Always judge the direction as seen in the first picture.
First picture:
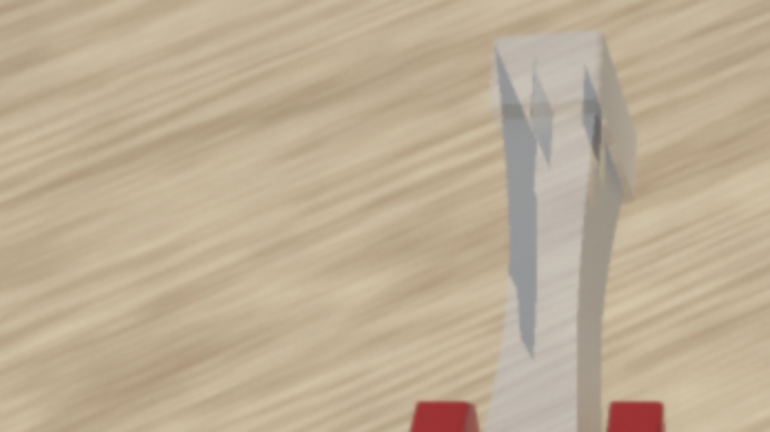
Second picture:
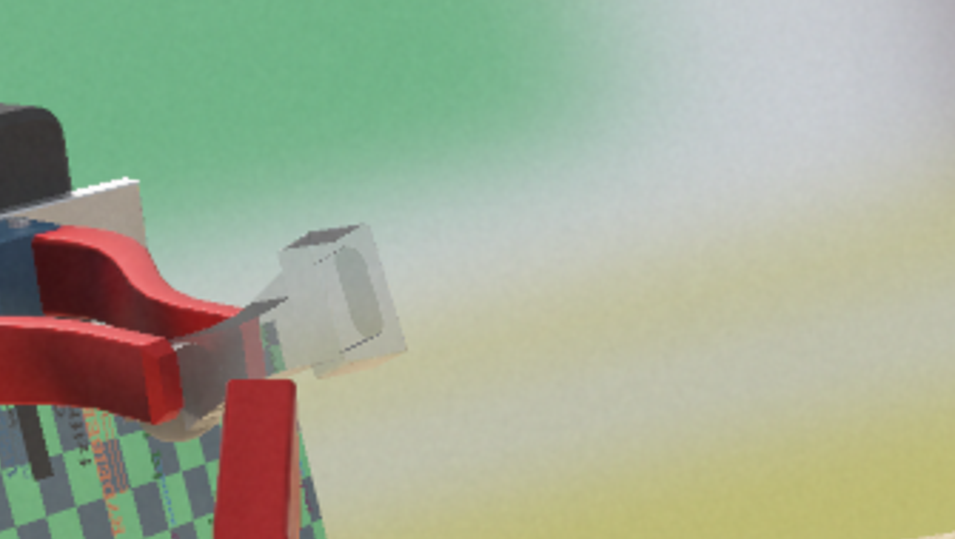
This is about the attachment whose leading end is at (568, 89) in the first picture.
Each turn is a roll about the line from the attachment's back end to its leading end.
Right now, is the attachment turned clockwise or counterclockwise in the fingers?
Counterclockwise
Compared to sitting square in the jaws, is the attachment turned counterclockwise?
Yes
